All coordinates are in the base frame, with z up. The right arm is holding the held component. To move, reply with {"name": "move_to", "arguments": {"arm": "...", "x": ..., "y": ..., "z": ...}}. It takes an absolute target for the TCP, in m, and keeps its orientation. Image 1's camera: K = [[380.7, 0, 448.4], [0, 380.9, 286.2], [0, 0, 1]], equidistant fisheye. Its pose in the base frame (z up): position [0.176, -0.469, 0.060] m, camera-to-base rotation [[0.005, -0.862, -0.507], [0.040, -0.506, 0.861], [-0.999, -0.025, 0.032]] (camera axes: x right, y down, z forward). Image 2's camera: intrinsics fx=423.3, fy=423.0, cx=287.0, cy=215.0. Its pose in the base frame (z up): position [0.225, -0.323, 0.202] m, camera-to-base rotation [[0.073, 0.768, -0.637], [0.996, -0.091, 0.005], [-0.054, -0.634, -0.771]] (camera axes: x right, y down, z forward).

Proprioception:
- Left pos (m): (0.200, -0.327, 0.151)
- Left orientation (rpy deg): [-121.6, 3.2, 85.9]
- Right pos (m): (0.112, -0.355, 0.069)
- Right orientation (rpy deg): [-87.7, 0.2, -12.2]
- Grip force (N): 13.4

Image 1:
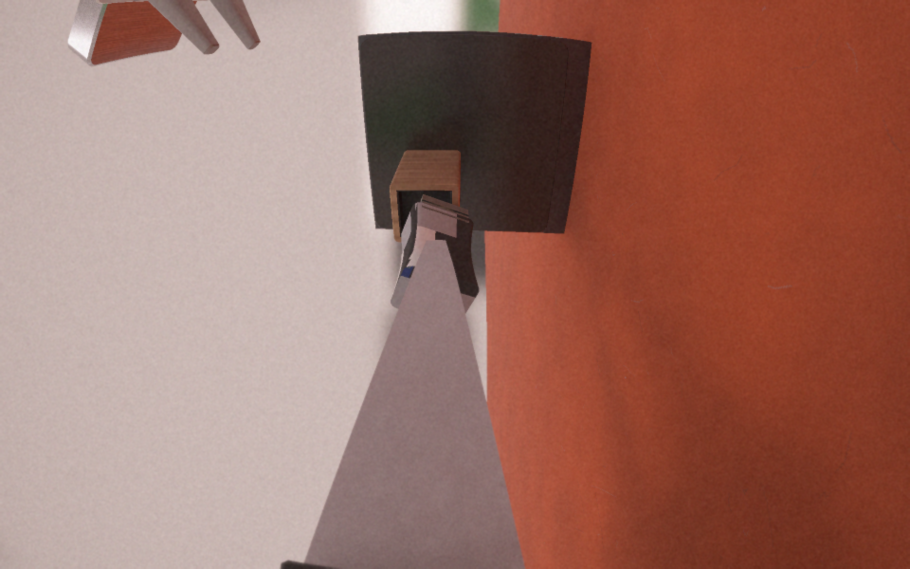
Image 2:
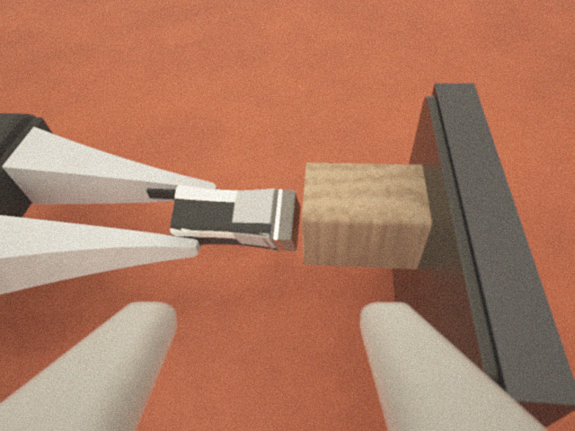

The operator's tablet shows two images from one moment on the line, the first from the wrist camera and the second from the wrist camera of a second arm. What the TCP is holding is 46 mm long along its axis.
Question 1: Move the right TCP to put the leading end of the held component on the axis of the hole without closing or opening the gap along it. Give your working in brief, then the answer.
Now at (0.112, -0.355, 0.069)
Move by (0.000, 0.000, 0.006)
x: 0.112 + 0.000 = 0.112
y: -0.355 + 0.000 = -0.355
z: 0.069 + 0.006 = 0.075
=> {"name": "move_to", "arguments": {"arm": "right", "x": 0.112, "y": -0.355, "z": 0.075}}
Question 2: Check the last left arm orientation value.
[-121.6, 3.2, 85.9]
